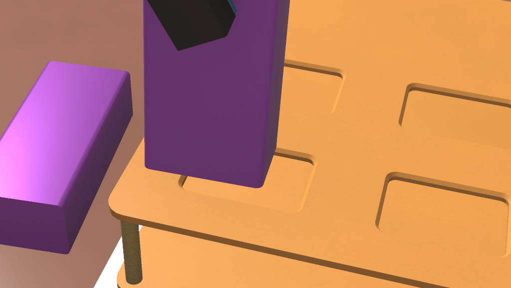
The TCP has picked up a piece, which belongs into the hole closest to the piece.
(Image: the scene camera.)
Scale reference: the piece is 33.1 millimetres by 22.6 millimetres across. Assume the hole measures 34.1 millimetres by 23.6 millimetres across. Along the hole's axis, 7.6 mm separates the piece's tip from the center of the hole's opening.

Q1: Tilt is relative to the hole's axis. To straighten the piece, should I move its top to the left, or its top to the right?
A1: Top to the left

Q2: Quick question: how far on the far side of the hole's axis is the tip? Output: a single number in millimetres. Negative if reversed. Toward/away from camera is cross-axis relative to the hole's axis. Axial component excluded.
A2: -2

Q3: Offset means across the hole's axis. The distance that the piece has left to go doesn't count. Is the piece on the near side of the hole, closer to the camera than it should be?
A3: Yes

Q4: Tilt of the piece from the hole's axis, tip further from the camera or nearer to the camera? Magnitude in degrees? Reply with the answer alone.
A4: 6 degrees nearer

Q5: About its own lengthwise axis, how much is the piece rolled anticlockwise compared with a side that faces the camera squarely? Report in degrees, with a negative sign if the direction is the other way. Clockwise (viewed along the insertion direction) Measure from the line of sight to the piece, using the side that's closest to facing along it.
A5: -13

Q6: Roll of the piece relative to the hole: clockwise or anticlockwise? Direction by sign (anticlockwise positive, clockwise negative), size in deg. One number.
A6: 3
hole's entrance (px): (249, 171)
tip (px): (212, 155)
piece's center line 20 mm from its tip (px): (214, 93)
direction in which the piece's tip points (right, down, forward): [-0.06, 0.83, 0.56]
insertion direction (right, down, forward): [-0.03, 0.76, 0.64]
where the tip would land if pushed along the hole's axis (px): (212, 175)
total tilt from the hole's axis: 6 degrees
